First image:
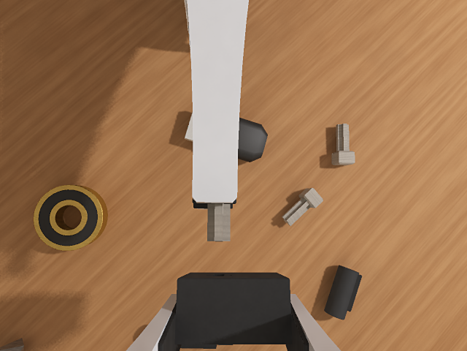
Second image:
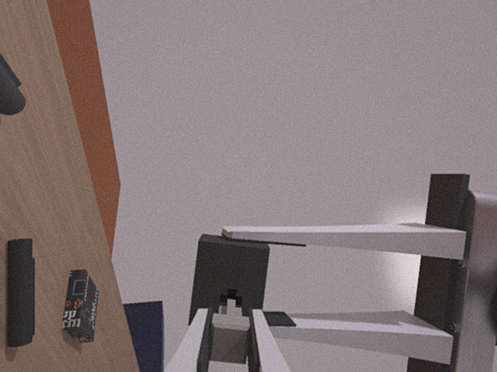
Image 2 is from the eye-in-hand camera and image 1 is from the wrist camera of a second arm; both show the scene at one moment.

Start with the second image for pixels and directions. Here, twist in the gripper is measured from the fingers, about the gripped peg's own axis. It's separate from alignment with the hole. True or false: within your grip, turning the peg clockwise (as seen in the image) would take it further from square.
True
